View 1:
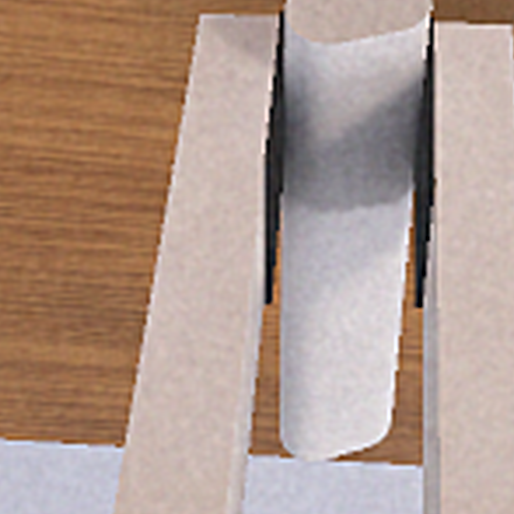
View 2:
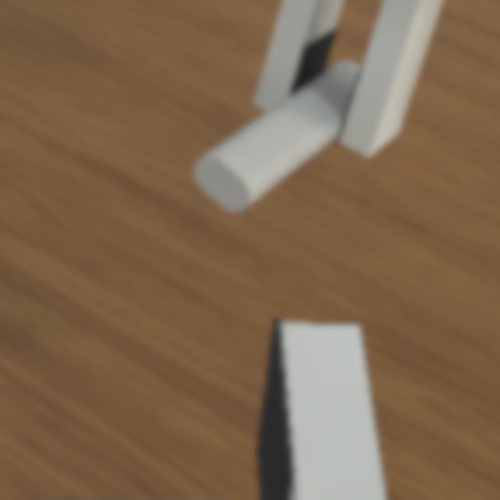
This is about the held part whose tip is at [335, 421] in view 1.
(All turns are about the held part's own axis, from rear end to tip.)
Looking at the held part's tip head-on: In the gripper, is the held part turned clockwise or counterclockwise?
Clockwise

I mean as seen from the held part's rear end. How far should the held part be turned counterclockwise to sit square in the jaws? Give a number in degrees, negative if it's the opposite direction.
-18

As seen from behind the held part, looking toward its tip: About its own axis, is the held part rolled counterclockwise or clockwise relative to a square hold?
Counterclockwise

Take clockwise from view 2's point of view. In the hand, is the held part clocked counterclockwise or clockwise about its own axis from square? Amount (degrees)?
Clockwise, 18°
